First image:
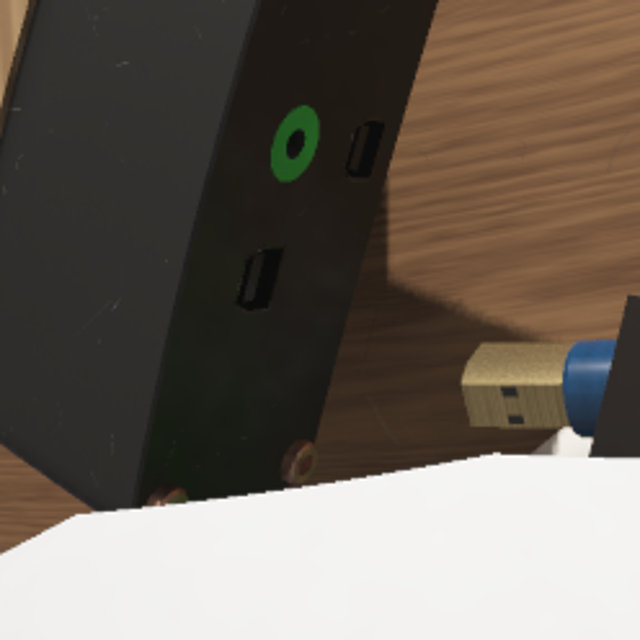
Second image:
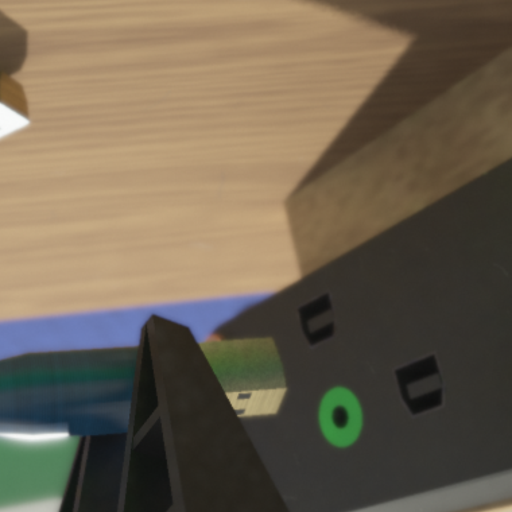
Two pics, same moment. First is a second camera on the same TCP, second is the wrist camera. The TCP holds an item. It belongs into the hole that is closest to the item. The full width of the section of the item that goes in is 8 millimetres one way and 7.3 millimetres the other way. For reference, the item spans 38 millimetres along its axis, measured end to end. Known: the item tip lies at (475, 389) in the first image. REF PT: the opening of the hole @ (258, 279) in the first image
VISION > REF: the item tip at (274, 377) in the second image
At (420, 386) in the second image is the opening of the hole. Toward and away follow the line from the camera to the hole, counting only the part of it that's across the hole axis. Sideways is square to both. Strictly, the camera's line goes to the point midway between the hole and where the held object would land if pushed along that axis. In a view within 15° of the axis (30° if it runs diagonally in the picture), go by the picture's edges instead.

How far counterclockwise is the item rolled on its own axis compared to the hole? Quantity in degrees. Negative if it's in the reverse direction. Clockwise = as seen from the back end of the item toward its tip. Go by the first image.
20

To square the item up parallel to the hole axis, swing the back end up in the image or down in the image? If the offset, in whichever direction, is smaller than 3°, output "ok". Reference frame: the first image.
Down

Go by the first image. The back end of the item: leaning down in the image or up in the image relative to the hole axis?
Up

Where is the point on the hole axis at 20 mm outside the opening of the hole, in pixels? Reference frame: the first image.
(394, 340)

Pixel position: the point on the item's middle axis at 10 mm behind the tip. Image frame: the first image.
(560, 389)

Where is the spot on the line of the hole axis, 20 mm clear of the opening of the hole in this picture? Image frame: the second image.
(326, 383)

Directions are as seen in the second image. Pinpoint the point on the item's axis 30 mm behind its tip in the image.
(49, 394)

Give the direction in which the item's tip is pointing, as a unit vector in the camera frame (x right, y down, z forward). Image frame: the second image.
[0.97, -0.03, 0.24]

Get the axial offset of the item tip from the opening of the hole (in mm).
31 mm

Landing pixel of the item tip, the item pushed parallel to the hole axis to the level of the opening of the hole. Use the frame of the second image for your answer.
(429, 383)

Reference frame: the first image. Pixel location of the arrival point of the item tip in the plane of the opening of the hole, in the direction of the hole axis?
(255, 292)

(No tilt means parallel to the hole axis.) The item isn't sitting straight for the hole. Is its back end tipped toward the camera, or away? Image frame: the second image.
Away
